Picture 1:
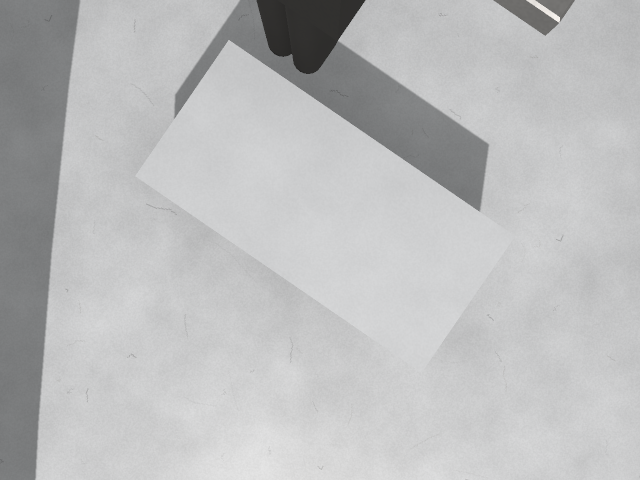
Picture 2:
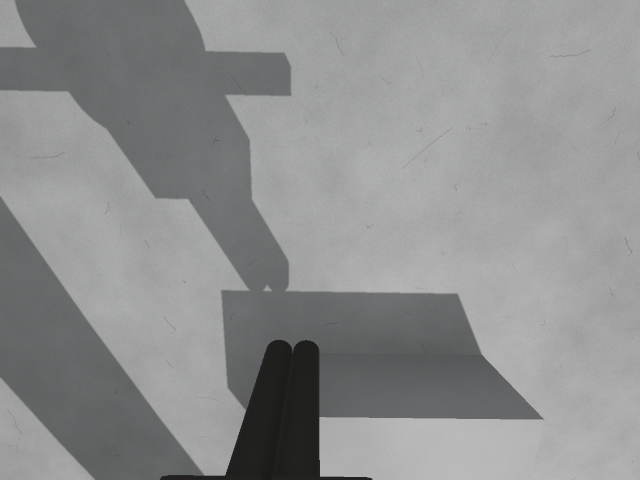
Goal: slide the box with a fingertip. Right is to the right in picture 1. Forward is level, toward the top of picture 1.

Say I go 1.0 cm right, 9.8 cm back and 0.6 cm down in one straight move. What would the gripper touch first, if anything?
The box
